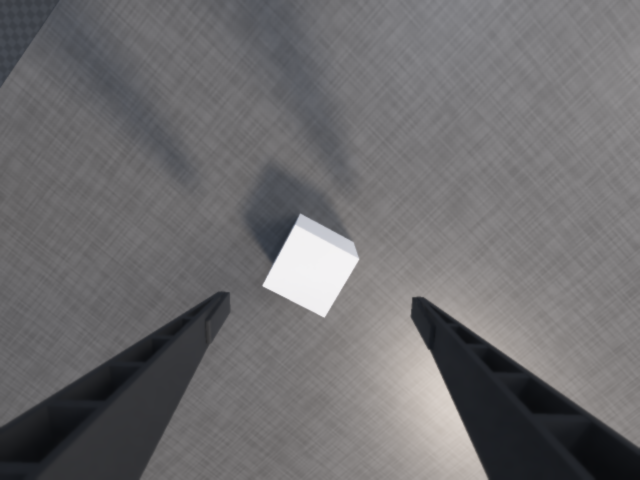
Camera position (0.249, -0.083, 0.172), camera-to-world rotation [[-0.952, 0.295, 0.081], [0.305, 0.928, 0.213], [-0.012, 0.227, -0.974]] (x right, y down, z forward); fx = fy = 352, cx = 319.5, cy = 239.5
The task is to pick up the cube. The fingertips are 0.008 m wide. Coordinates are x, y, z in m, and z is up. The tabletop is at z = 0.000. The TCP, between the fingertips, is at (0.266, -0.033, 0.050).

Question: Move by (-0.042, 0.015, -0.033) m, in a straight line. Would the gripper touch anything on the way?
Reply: Yes

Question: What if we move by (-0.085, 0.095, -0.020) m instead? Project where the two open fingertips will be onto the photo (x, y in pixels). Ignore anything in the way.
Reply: (484, 416) and (629, 420)
